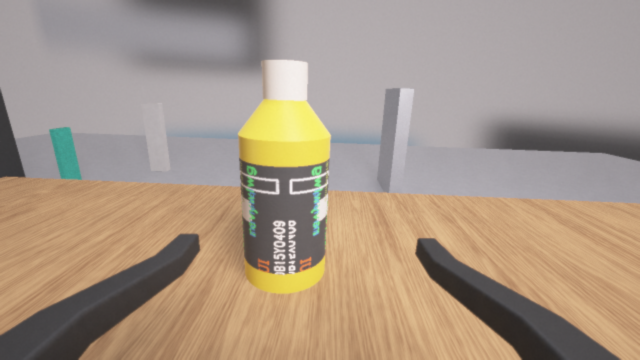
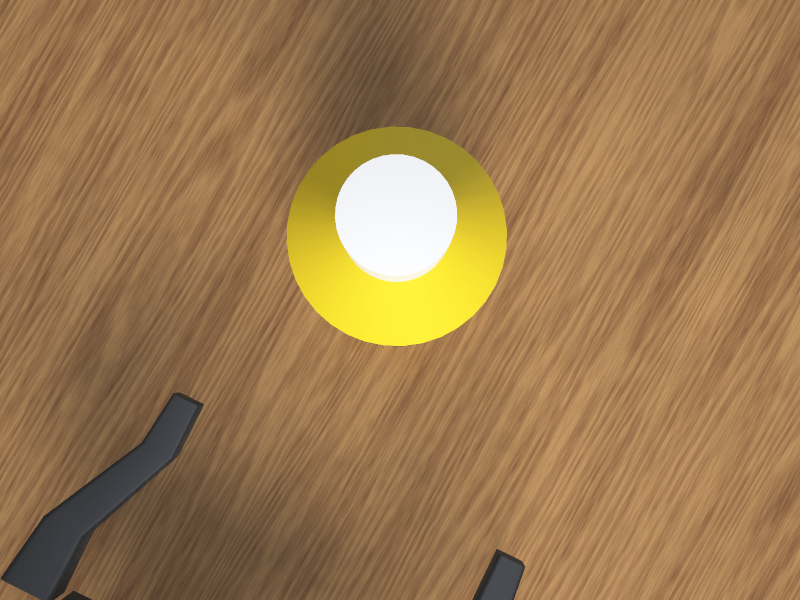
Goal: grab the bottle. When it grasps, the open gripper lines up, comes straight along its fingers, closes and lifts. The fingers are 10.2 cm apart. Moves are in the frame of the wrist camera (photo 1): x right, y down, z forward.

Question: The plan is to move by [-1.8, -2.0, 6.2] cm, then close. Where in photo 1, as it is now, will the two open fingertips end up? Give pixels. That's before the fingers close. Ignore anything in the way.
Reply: [211, 193] and [360, 197]

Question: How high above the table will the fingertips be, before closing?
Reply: 6.1 cm

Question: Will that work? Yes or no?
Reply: Yes
